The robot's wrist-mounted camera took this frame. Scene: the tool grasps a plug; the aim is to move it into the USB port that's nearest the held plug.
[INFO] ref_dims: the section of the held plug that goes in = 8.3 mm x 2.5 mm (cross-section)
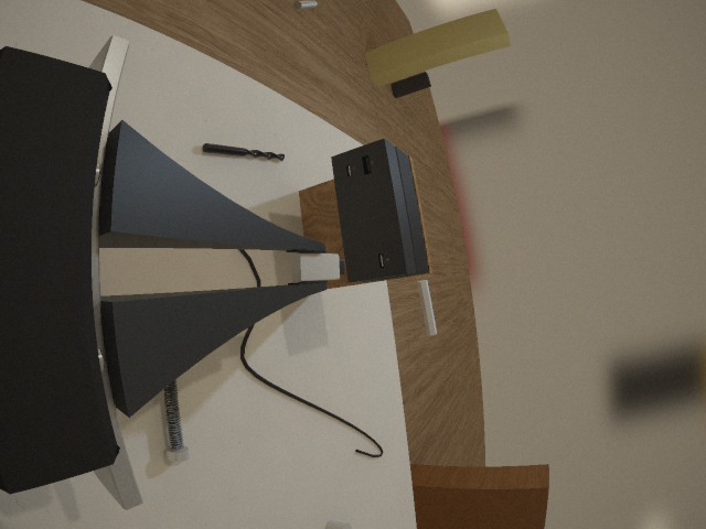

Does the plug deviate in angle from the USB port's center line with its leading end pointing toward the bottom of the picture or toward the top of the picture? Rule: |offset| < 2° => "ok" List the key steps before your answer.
Leading end at (342,266)
30 mm back along its center line: (306,267)
If it were straight, that would be at (306,267)
The difference has a component of 0.0 px toward the top of the picture
At about 2.33 px/mm, that's 0.0 / 2.33 = 0.0 mm
Its back end leans asin(0.0 / 30) = 0° that way
So: ok

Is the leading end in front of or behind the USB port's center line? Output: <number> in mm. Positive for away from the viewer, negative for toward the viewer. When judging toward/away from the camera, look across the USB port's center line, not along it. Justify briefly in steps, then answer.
Leading end at (342,266), USB port at (381,260)
Gap along the axis ≈ 34.7 mm
Pushed straight in, it lands at (372,266)
Its miss has a component of 8.5 px away from the viewer
Scale that way ≈ 1.53 px/mm
Offset = 8.5 / 1.53 = 5.6 mm
So: 5.6

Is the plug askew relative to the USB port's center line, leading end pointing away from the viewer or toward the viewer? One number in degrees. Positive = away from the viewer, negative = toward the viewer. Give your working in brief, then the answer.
If it were straight, the plug would be seen about 31° from end-on
It's seen about 31° from end-on
Its back end leans 31 - 31 = 0°
So: 0

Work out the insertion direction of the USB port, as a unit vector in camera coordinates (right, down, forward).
[0.48, 0.00, 0.88]

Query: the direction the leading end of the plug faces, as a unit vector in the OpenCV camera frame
[0.48, 0.00, 0.88]
